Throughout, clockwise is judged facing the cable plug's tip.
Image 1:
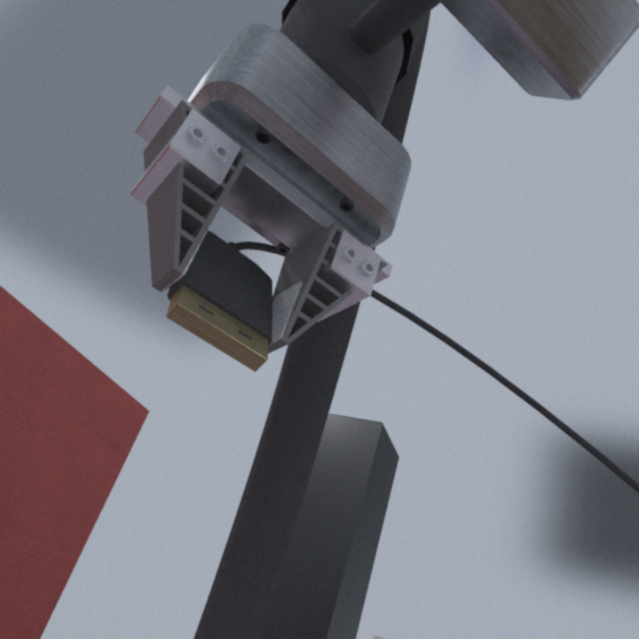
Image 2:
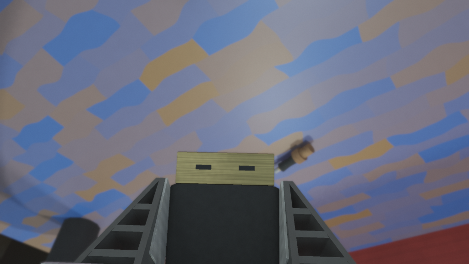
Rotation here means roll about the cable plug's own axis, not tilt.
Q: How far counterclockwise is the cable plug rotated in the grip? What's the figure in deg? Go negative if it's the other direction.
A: 0
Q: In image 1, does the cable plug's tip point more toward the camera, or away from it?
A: Toward
